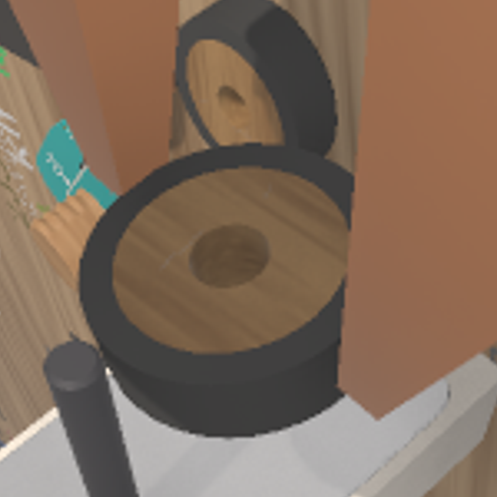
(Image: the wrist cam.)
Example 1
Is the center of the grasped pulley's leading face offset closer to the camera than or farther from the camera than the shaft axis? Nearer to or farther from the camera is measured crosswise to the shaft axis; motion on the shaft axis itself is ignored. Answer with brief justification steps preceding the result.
Leading end at [245, 318], shaft at [72, 361]
Gap along the axis ≈ 13.3 mm
Pushed straight on, it lands at [247, 378]
Its miss has a component of 45.5 px closer to the camera
Scale that way ≈ 5.94 px/mm
Offset = 45.5 / 5.94 = 7.7 mm
=> Closer
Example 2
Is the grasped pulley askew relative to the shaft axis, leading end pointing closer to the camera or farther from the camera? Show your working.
If it were straight, the grasped pulley would be seen about 37° from end-on
It's seen about 40° from end-on
Its tail end leans 40 - 37 = 3° farther from the camera, so its leading end points closer to the camera
=> Closer
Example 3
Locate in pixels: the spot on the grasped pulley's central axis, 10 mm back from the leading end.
[231, 265]
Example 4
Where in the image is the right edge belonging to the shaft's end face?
[95, 357]
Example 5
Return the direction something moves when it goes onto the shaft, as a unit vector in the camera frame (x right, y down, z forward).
[0.02, 0.45, 0.89]
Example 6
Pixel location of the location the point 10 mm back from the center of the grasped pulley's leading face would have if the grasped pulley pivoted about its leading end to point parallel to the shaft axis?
[243, 266]
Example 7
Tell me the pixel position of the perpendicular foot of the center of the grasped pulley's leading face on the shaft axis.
[53, 301]
